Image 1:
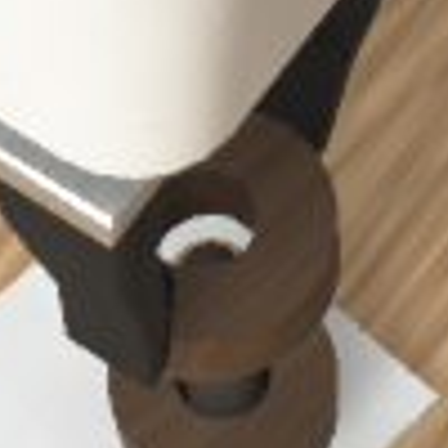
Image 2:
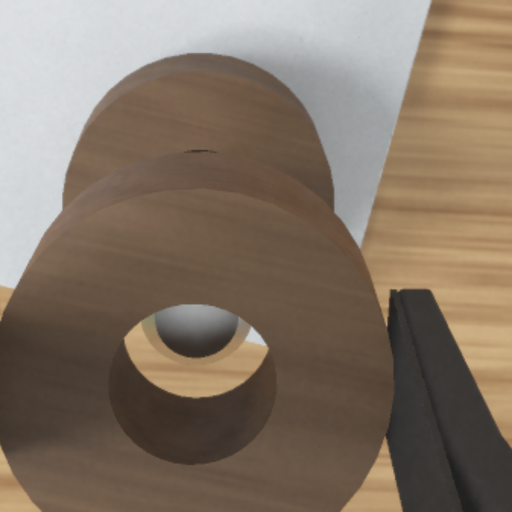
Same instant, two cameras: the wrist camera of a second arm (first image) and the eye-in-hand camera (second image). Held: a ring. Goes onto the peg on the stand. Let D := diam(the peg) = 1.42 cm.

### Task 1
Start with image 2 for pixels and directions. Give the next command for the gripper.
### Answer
It's lined up and straight, so push it straight on.
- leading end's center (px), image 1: (209, 262)
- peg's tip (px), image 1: (209, 269)
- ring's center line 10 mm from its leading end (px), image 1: (203, 232)
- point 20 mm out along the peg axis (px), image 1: (202, 205)
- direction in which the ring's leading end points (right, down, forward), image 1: [-0.03, 0.46, 0.89]
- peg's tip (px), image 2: (196, 318)
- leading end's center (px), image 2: (197, 326)
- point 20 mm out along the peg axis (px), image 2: (195, 407)
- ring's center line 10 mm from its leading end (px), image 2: (194, 365)
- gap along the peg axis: 1.9 mm
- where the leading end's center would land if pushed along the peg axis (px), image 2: (198, 318)
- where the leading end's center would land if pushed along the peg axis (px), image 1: (210, 268)
